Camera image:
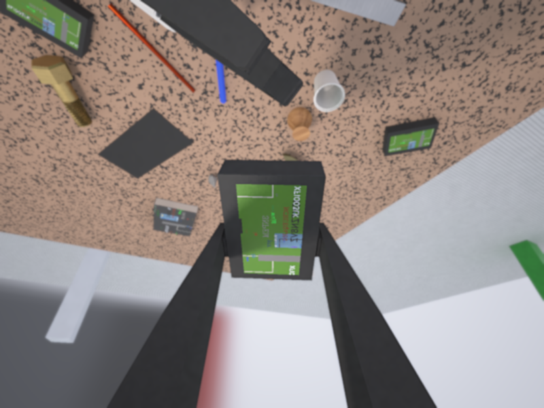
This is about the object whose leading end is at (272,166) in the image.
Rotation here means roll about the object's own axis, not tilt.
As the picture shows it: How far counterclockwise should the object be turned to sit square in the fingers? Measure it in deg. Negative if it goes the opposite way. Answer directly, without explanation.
2

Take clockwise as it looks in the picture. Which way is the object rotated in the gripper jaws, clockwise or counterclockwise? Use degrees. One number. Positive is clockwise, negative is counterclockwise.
2

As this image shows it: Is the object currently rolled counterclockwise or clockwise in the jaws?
Clockwise
